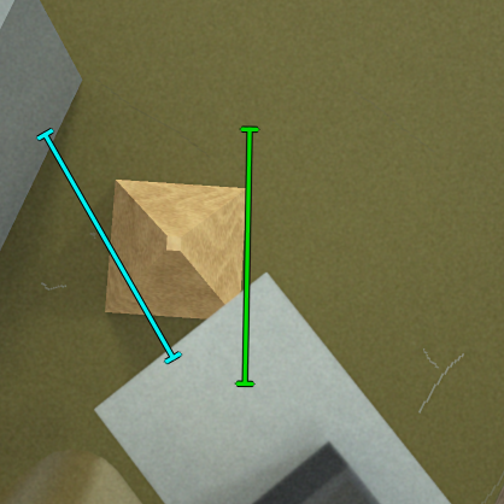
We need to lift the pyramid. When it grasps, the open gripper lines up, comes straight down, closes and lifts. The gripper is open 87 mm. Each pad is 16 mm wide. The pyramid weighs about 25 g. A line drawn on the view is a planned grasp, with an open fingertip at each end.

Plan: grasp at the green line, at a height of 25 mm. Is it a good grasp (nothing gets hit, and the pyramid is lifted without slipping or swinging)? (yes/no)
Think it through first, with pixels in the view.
Open fingertips: (245, 383) and (249, 129)
Way in: clear.
Between the pads: nothing. They close 4 mm to the side of it.
Answer: no
